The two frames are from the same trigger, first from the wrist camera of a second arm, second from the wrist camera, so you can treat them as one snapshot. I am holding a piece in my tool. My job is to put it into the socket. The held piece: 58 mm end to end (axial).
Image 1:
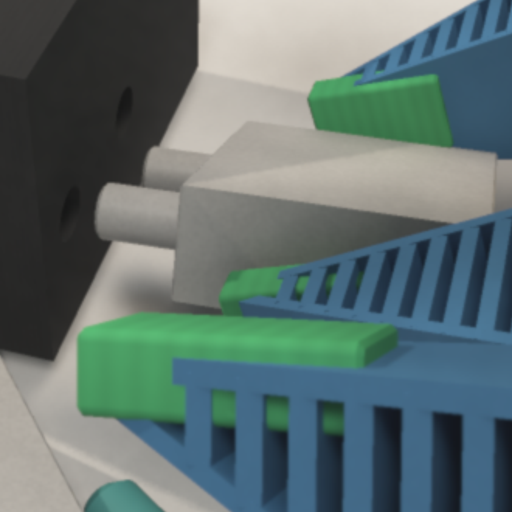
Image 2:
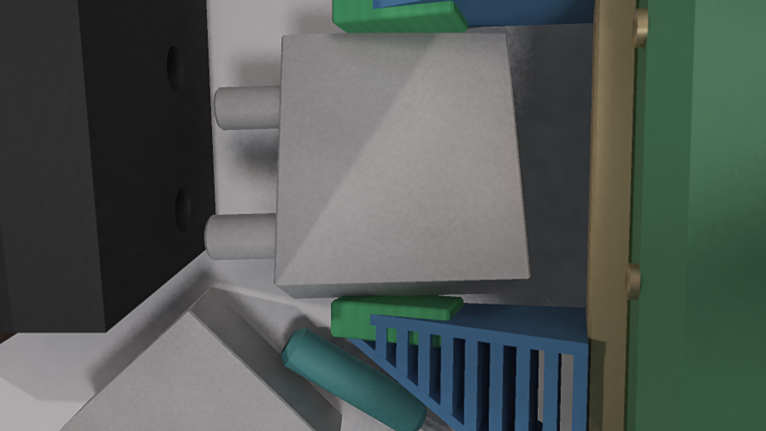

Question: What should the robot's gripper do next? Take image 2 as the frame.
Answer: Swing the piece's back end 2.4 deg toward the bottom of the picture and 2.1 deg away from the viewer, pivoting on its tip. Twist it 26.8 deg anticlockwise, as seen from its back end. Shift the piece 5.7 mm toward the top of the picture. Then guide it straight in.

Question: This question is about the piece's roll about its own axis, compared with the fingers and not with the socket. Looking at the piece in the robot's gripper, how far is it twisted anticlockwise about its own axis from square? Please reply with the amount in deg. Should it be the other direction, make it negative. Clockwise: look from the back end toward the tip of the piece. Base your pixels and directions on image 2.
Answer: -18.7
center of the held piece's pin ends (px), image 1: [126, 189]
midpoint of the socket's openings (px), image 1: [98, 160]
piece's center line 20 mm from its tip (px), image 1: [245, 206]
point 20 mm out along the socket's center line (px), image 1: [213, 183]
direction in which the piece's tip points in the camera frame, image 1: [-0.97, -0.14, 0.19]
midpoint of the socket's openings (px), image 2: [179, 141]
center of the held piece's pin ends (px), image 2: [215, 171]
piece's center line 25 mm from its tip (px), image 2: [340, 167]
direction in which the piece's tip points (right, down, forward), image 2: [-1.00, 0.03, 0.02]
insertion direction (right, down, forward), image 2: [-1.00, -0.01, -0.02]
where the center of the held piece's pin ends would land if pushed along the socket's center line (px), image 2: [180, 170]
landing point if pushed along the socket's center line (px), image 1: [86, 181]

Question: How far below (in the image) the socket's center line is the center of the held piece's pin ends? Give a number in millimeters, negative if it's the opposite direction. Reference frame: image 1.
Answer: 3.8

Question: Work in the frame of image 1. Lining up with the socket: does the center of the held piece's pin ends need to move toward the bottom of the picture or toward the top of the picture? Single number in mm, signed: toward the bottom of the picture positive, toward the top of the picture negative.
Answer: -3.8
